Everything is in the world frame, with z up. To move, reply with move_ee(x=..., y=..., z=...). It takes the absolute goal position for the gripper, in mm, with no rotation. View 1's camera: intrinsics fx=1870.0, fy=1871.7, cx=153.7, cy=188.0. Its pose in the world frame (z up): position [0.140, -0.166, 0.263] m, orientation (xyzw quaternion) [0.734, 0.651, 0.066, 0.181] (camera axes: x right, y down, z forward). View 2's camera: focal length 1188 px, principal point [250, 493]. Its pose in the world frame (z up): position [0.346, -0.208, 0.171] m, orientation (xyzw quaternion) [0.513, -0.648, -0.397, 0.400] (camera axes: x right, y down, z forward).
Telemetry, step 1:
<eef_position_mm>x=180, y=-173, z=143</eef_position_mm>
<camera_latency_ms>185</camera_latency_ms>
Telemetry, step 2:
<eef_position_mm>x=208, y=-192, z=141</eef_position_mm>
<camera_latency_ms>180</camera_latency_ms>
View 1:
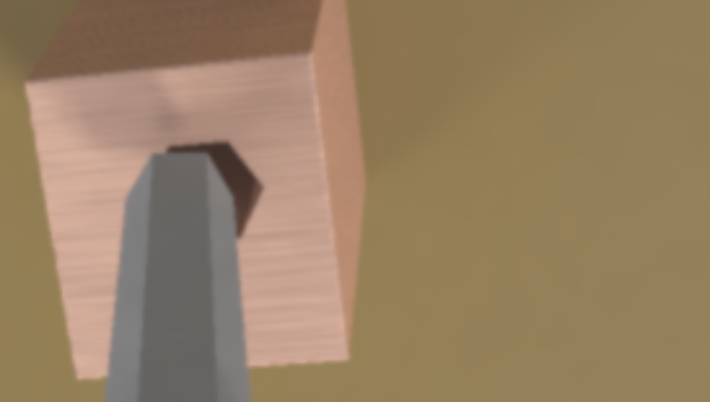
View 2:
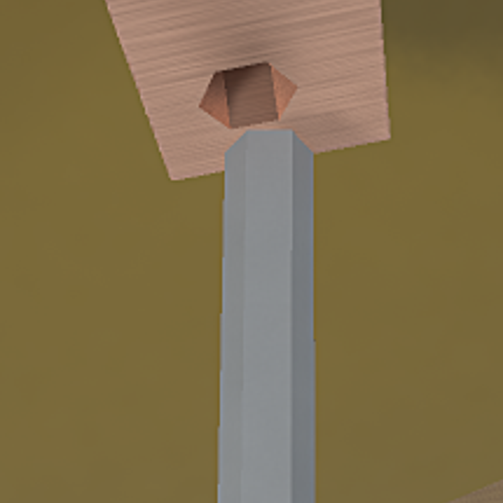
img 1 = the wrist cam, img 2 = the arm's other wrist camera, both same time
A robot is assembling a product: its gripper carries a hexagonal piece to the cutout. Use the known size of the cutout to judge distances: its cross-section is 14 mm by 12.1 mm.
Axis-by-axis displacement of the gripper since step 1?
x=28, y=-19, z=-2
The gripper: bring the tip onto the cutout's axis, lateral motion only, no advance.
move_ee(x=210, y=-190, z=141)
